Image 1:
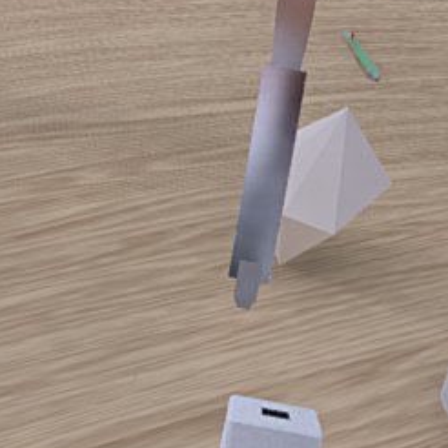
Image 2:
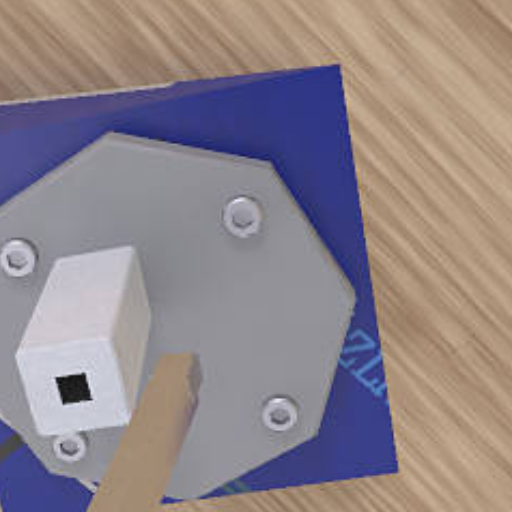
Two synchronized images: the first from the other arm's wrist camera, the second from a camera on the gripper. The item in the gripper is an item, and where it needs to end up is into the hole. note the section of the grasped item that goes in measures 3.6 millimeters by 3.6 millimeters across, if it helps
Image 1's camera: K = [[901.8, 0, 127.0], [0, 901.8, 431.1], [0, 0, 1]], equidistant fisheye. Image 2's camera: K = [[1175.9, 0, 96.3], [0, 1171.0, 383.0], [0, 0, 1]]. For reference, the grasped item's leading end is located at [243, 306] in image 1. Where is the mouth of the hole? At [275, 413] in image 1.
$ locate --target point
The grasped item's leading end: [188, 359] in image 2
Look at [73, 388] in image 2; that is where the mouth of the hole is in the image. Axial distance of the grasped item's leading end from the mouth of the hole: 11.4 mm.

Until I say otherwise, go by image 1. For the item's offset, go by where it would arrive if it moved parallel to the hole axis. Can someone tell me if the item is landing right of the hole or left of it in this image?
It's landing left of it.
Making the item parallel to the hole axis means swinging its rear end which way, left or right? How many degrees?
Left, 0.3 degrees
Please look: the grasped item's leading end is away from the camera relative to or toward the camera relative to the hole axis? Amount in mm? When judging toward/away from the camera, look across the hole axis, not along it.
Away, 16.9 mm
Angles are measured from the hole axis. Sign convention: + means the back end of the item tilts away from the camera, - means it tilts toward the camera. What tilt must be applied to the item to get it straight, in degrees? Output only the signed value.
+8.3
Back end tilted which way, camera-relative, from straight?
Toward the camera.
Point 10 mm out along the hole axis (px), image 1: [289, 345]
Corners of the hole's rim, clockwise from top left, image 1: [262, 407], [287, 412], [288, 419], [262, 414]
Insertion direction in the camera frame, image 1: [-0.15, 0.94, 0.31]
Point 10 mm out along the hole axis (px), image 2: [62, 425]
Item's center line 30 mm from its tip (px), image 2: [128, 498]
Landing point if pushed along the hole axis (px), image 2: [193, 321]
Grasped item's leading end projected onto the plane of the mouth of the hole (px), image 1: [230, 376]
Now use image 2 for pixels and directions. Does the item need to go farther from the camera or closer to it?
Farther from the camera, by 13.1 mm.
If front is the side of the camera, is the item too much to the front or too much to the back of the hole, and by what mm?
Too much to the front, 13.1 mm.
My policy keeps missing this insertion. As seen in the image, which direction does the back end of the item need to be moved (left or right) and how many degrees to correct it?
Right, 7.6 degrees
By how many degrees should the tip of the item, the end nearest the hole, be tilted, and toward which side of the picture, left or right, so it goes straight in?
7.6° to the left
